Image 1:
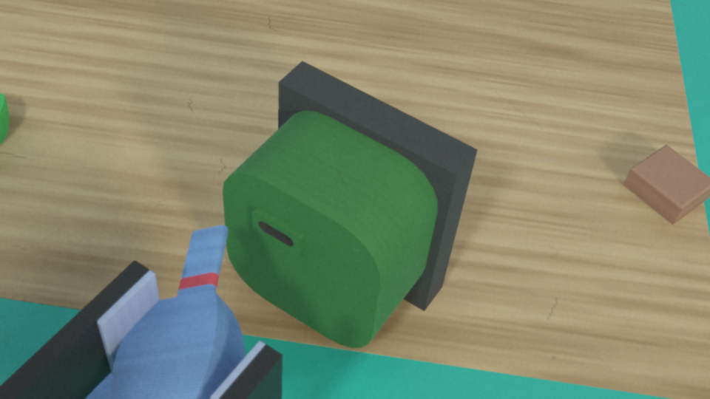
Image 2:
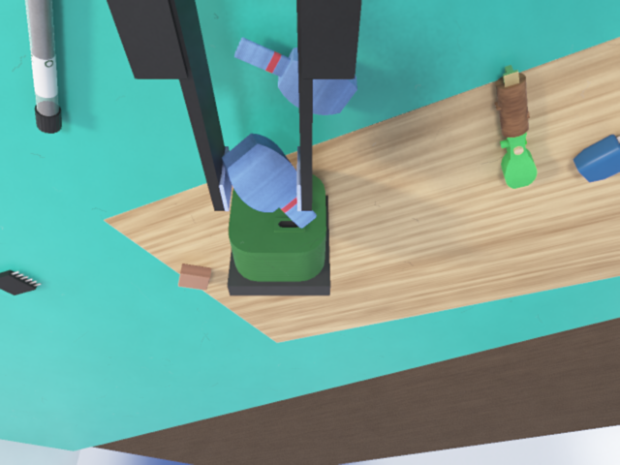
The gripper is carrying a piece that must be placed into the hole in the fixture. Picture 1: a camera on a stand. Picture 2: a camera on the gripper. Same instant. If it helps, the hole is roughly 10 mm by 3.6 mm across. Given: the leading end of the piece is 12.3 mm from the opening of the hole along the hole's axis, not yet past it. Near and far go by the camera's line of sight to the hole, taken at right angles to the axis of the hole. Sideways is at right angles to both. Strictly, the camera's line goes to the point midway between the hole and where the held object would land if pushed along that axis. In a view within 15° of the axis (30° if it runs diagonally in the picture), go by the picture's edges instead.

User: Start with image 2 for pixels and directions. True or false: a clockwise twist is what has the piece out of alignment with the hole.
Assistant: False
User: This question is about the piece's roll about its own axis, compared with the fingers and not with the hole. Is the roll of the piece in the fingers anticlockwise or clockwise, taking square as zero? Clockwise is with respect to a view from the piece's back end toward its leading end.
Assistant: anticlockwise
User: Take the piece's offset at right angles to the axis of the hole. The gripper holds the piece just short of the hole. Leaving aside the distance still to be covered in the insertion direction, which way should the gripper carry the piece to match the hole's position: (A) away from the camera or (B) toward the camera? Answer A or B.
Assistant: A
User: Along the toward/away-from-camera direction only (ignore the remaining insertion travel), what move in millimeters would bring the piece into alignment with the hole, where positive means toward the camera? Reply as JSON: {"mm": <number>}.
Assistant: {"mm": -7.7}
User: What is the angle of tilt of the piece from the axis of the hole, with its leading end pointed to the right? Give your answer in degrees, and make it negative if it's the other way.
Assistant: 30
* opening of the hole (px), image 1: (275, 233)
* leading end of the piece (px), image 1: (210, 231)
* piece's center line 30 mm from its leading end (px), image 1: (183, 351)
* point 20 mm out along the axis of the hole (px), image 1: (219, 293)
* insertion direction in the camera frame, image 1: [0.55, -0.61, 0.57]
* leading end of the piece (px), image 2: (308, 221)
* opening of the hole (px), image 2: (289, 224)
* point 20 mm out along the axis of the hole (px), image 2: (287, 195)
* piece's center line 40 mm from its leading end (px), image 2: (251, 163)
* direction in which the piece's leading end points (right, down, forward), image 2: [0.49, 0.49, 0.72]
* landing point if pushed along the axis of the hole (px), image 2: (308, 237)
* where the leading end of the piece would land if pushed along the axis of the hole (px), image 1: (245, 196)
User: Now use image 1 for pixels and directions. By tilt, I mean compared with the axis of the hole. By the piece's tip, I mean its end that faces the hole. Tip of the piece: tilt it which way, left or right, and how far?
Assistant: 26° to the right
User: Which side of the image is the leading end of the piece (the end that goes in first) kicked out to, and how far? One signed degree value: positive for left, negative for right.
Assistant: 26°
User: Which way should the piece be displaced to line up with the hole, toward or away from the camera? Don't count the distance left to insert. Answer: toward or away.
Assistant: away
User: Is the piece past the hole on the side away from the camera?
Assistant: No
